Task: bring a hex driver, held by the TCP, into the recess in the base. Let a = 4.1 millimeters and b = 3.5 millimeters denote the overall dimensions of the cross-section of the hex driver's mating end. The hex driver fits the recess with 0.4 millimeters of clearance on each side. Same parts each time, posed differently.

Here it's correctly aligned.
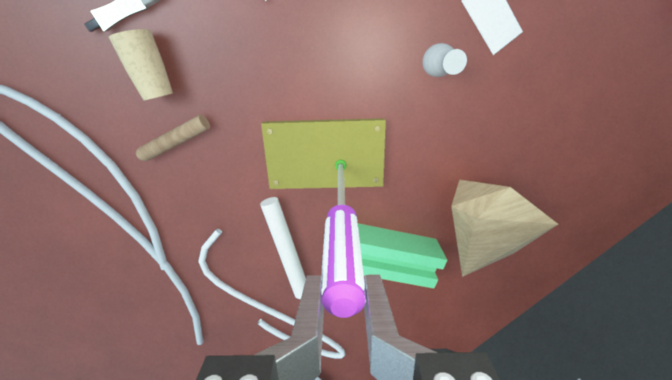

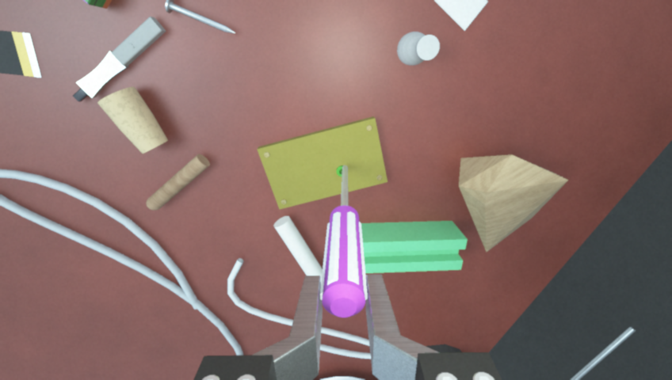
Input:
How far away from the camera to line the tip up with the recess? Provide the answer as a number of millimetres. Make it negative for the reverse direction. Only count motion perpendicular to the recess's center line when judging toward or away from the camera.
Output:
+3.4
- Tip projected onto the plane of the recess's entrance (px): (344, 166)
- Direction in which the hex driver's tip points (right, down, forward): [0.03, -0.41, 0.91]

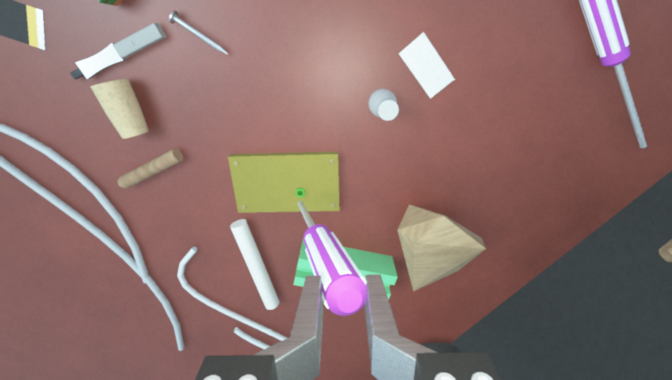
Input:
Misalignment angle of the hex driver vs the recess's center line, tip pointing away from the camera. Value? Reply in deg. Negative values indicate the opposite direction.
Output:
+16
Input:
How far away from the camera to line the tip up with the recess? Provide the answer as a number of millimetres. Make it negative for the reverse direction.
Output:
+2.8
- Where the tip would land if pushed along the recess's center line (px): (303, 190)
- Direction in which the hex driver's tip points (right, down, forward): [-0.23, -0.20, 0.95]

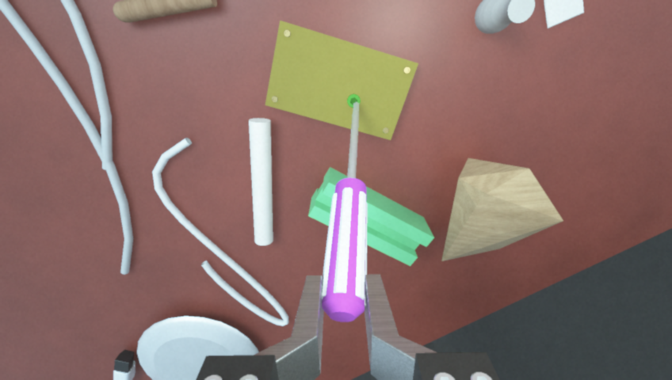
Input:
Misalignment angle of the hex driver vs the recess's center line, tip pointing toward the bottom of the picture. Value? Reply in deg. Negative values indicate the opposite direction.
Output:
-21
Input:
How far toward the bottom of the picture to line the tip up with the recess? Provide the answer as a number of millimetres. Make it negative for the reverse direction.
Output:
-1.8
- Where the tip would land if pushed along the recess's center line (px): (356, 104)
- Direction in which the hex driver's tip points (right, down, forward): [0.08, -0.72, 0.69]

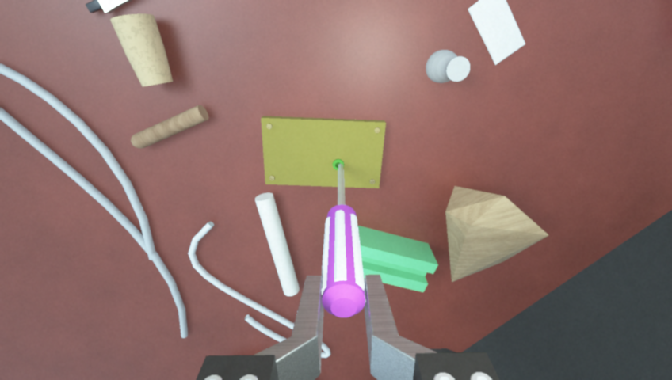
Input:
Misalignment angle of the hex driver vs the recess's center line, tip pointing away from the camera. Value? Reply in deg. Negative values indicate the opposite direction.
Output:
0
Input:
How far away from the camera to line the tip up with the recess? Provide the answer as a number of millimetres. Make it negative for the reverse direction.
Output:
-0.5
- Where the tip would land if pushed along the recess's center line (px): (340, 165)
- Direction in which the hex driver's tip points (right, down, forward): [0.01, -0.42, 0.91]

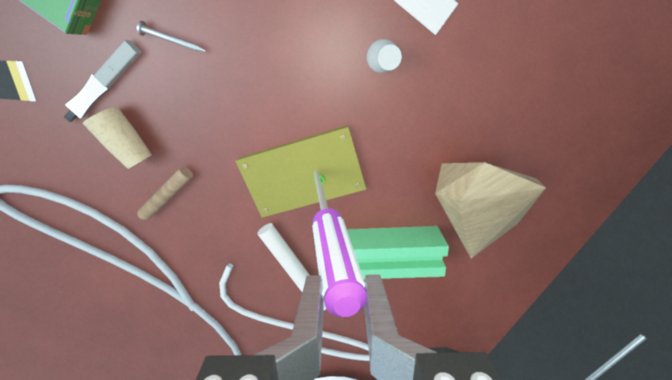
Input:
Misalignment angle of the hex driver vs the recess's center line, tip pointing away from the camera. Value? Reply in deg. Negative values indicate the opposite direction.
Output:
+4
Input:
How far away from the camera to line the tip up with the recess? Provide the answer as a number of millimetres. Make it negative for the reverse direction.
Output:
+6.3
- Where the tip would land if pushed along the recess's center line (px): (316, 172)
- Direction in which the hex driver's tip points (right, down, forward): [-0.14, -0.38, 0.92]

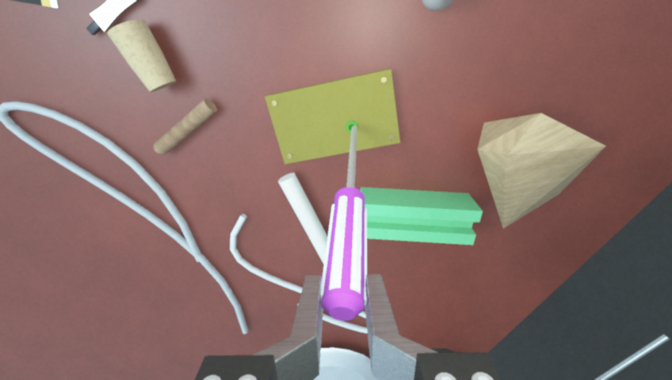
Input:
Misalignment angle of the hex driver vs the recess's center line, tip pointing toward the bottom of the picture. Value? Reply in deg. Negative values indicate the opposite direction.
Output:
-13
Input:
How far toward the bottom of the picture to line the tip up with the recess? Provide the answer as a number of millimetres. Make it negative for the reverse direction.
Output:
+1.1
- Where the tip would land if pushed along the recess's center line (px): (354, 125)
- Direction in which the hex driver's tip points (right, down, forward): [0.08, -0.62, 0.78]

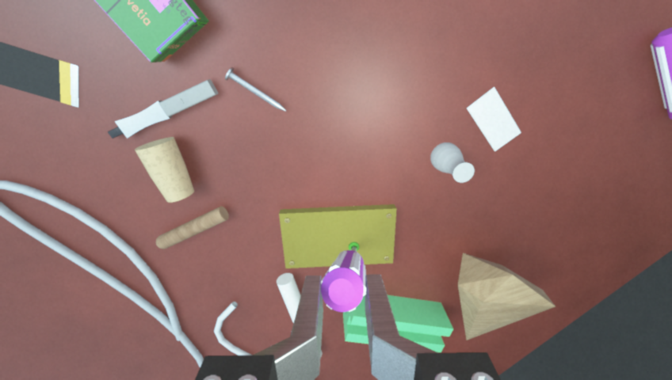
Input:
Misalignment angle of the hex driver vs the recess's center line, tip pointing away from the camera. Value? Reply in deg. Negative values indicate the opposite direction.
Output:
+31
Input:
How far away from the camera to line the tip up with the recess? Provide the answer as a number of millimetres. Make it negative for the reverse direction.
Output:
0.0
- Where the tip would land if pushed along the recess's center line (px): (354, 247)
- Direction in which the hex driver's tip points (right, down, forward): [0.09, 0.09, 0.99]
